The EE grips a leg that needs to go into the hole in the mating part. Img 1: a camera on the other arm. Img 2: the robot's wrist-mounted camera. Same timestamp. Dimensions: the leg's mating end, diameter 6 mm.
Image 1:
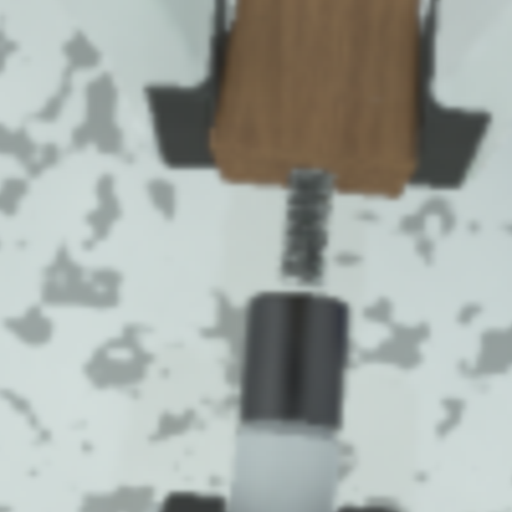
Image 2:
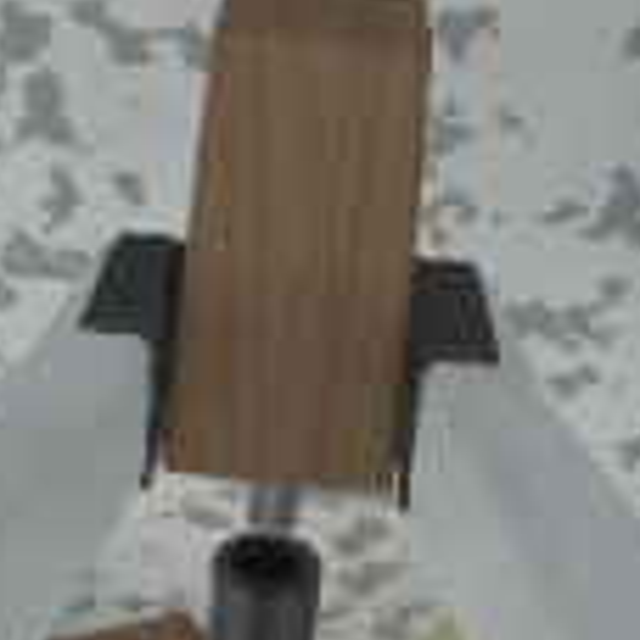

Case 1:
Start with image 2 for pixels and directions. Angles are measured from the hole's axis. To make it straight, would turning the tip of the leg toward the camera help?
Yes
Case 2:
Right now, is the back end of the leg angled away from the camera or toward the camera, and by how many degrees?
Toward the camera, 5 degrees
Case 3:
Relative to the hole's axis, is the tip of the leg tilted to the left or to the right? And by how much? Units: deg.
1° left
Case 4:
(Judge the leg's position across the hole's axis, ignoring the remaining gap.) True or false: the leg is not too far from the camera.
False
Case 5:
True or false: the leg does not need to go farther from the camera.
True
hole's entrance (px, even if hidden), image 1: [299, 302]
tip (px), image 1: [301, 283]
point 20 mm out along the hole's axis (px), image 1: [313, 142]
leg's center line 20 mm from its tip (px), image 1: [316, 123]
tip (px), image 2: [271, 521]
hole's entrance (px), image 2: [267, 559]
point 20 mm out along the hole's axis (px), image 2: [282, 399]
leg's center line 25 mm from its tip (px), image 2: [291, 327]
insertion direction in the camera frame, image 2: [-0.09, 0.89, 0.45]
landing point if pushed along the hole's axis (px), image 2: [269, 543]
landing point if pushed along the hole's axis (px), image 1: [299, 307]
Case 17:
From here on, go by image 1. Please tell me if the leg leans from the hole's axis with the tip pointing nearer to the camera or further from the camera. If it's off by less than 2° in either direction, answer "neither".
further
